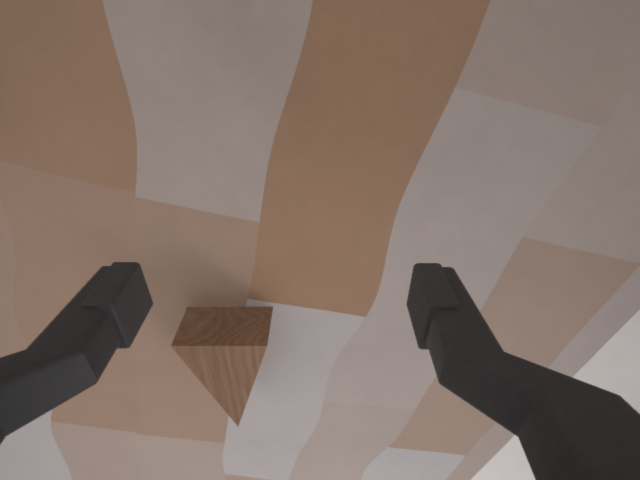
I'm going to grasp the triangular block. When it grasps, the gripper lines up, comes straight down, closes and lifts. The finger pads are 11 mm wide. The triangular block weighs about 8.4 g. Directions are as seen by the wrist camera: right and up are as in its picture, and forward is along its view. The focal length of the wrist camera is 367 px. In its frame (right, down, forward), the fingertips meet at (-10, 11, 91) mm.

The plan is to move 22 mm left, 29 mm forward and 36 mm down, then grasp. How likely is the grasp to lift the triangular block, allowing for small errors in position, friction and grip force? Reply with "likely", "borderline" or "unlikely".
unlikely

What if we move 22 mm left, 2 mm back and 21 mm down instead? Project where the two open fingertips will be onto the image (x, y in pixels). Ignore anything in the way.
(54, 370) and (322, 371)

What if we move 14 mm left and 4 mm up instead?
(91, 269) and (352, 270)
